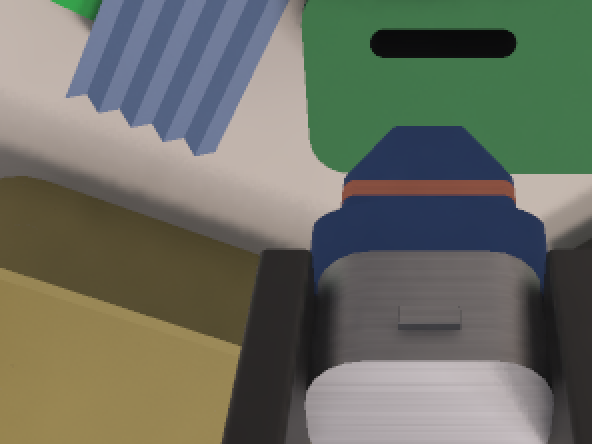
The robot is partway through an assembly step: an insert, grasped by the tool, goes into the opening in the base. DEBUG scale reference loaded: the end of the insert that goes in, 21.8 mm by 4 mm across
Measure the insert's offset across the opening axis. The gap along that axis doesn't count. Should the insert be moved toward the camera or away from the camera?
toward the camera

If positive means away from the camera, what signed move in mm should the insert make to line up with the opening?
-1.0 mm

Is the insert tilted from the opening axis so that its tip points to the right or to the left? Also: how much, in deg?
0°

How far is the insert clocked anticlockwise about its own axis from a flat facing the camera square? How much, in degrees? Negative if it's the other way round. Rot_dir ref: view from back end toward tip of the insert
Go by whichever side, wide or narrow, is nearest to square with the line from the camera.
0

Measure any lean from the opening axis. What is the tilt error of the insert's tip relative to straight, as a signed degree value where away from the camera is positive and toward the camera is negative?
-6°

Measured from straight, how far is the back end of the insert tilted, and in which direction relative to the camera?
6°, away from the camera
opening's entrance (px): (443, 43)
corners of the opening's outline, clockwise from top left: (370, 29), (516, 29), (514, 58), (371, 58)
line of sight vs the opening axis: 24°
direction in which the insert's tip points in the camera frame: [0.00, -0.68, 0.73]
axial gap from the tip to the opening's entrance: 26.4 mm
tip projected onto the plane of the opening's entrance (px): (428, 50)
